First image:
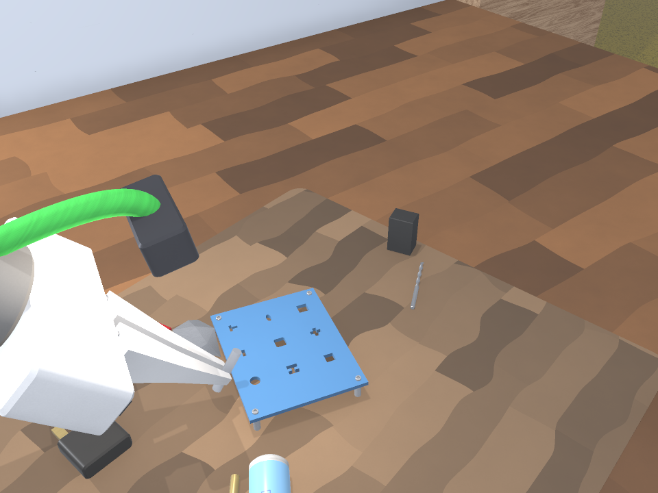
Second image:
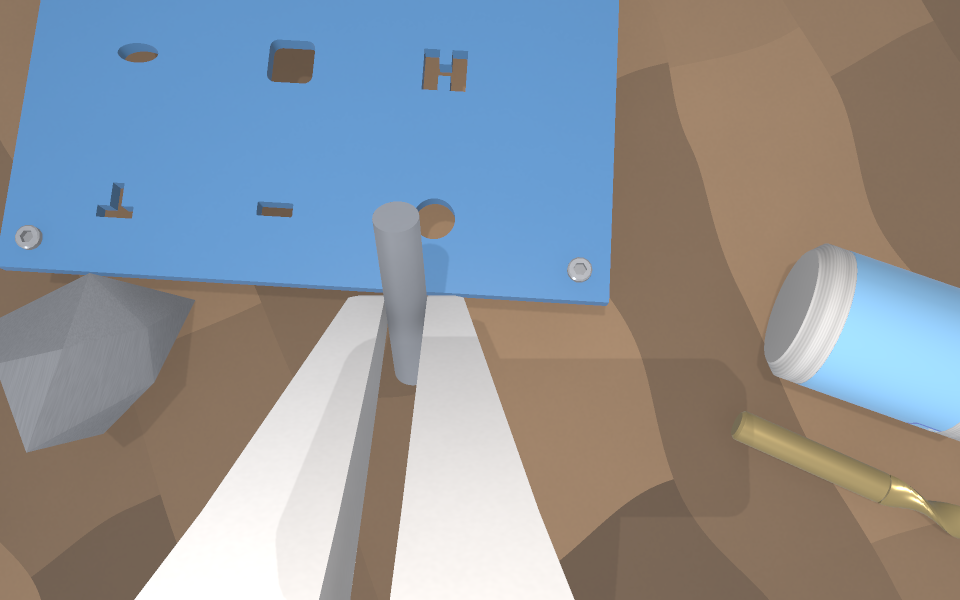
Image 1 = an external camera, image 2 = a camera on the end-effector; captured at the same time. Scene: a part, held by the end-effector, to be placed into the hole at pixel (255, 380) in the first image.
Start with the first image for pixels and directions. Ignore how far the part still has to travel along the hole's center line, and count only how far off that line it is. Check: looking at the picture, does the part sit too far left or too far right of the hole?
Too far left
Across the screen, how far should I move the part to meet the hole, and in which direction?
27.6 mm to the right
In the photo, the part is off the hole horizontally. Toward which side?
The left side
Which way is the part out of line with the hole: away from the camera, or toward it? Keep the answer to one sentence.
It is out of line toward the camera.
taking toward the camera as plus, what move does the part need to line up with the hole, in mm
-3.3 mm
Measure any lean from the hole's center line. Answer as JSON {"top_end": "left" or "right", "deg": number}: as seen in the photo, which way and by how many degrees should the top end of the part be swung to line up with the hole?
{"top_end": "left", "deg": 31}
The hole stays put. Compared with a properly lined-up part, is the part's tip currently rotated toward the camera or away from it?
The tip is rotated 9° toward the camera.
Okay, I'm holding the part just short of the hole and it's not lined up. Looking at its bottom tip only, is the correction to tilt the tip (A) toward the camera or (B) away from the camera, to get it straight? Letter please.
B
